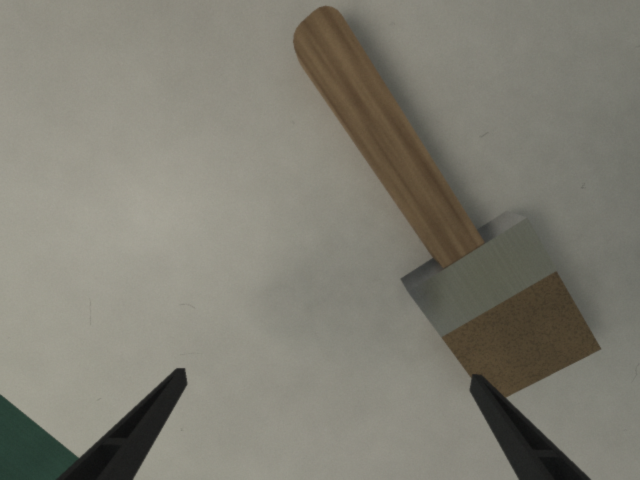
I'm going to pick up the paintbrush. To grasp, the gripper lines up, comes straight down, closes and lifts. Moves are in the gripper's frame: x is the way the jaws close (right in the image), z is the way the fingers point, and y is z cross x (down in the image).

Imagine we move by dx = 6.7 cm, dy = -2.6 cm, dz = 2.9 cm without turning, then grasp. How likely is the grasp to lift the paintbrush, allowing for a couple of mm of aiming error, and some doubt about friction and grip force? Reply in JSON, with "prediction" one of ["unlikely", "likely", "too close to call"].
{"prediction": "likely"}

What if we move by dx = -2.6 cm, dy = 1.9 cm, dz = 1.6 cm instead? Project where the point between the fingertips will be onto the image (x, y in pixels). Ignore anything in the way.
(264, 385)

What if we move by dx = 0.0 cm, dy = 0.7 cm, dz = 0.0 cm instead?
(326, 394)

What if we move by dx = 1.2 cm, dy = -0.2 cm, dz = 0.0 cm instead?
(360, 375)

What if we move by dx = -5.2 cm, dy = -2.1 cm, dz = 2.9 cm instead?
(204, 285)

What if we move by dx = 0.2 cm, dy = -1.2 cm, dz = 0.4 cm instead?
(332, 342)

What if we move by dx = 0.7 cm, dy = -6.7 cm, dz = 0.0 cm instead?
(353, 182)
